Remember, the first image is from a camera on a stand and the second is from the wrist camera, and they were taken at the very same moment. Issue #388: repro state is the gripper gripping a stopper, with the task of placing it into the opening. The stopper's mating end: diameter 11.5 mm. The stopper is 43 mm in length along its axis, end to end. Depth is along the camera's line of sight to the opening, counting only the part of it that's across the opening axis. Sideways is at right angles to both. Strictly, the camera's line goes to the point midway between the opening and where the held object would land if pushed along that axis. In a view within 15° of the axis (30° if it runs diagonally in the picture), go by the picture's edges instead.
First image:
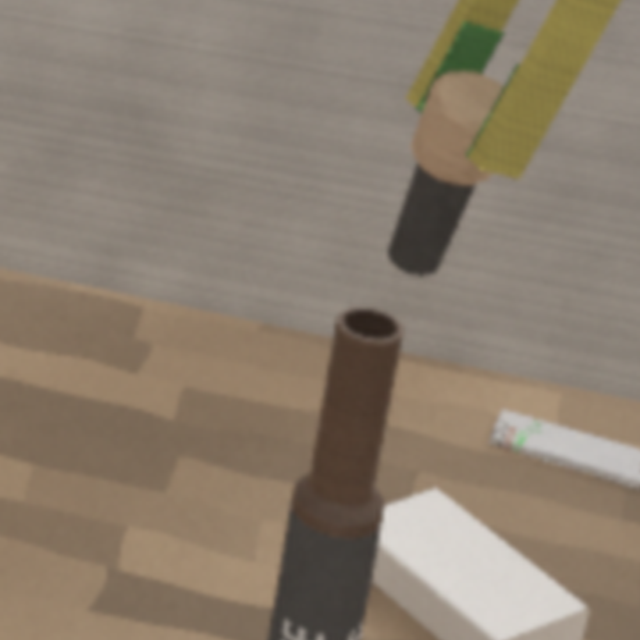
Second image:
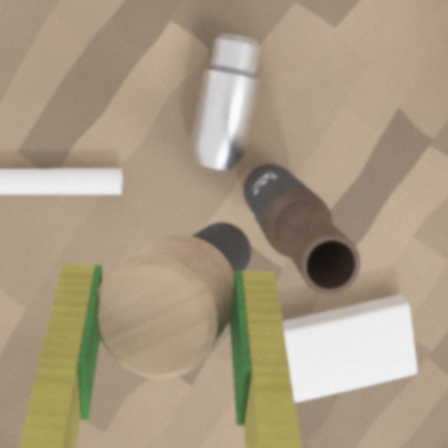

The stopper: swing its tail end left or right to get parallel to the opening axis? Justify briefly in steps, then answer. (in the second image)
Tip at (222, 250)
30 mm back along its center line: (179, 293)
If it were straight, that would be at (235, 300)
The difference has a component of 55.8 px left
At about 7.15 px/mm, that's 55.8 / 7.15 = 7.8 mm
Its tail end leans asin(7.8 / 30) = 15° that way, so its tip points right
So: right
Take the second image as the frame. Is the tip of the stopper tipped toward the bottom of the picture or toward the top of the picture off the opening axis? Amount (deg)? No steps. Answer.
1° down
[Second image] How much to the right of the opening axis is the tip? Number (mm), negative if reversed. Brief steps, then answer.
Tip at (222, 250), opening at (331, 265)
Gap along the axis ≈ 35.4 mm
Pushed straight in, it lands at (212, 214)
Its miss has a component of 120.3 px left
Scale that way ≈ 4.35 px/mm
Offset = 120.3 / 4.35 = 27.7 mm
So: -27.7
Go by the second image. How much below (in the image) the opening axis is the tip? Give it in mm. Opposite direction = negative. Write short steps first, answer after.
Tip at (222, 250), opening at (331, 265)
Gap along the axis ≈ 35.4 mm
Pushed straight in, it lands at (212, 214)
Its miss has a component of 49.7 px toward the top of the picture
Scale that way ≈ 4.31 px/mm
Offset = 49.7 / 4.31 = 11.5 mm
So: -11.5
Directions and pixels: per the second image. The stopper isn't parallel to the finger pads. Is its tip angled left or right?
right
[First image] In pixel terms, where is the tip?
(413, 257)
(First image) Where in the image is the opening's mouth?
(370, 324)
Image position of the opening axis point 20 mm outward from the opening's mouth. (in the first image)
(384, 245)
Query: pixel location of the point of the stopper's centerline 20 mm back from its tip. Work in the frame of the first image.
(441, 186)
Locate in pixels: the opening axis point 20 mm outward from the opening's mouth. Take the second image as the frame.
(350, 289)
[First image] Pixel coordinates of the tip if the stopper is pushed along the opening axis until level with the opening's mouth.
(386, 403)
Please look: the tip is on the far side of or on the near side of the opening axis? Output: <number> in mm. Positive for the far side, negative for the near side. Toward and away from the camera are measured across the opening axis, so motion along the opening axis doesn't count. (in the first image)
-29.3
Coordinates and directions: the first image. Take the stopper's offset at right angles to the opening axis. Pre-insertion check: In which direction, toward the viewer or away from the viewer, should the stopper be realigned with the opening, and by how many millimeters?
Away from the viewer, 29.3 mm
